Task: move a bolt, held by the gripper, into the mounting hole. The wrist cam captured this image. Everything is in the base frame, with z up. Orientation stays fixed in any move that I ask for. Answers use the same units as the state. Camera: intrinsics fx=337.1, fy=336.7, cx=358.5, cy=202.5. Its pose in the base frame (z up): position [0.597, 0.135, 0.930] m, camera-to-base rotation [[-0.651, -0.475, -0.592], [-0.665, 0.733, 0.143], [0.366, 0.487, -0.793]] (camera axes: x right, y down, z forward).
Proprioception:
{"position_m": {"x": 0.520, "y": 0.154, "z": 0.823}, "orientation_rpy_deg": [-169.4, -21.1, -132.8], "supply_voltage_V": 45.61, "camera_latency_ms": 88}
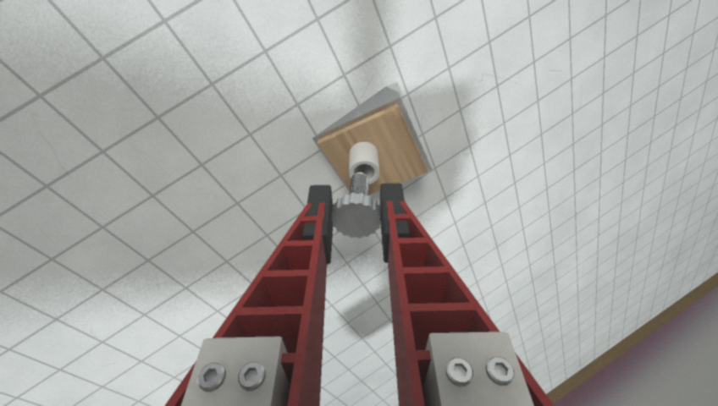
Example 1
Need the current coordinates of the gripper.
{"x": 0.520, "y": 0.154, "z": 0.823}

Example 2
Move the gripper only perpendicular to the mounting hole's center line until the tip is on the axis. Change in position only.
{"x": -0.002, "y": -0.001, "z": 0.001}
